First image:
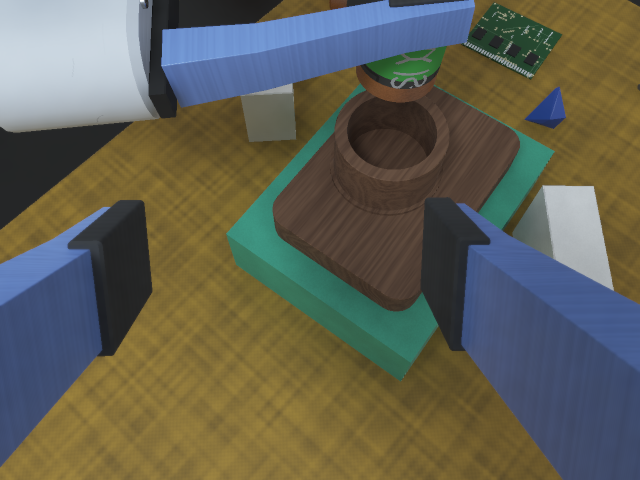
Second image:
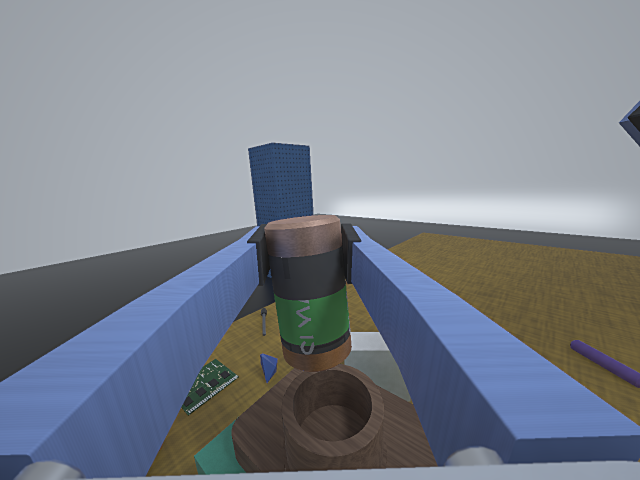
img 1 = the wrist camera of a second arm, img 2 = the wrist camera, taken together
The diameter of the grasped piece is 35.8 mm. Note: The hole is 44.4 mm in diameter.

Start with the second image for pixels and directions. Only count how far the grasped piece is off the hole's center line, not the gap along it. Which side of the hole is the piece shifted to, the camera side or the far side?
The camera side, 1.5 mm.
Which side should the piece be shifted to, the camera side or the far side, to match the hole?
The far side, 1.5 mm.
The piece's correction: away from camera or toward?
Away from the camera.
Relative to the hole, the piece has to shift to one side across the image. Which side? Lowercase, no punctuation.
right
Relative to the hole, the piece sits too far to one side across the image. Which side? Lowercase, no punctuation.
left
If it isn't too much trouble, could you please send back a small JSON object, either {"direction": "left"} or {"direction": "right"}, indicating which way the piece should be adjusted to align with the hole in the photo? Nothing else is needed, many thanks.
{"direction": "right"}
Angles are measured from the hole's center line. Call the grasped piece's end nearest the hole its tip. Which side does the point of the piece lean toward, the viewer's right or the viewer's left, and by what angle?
The viewer's right, 3°
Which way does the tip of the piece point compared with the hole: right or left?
Right
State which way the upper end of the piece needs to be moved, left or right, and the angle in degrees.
Right, 3 degrees
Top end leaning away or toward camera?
away
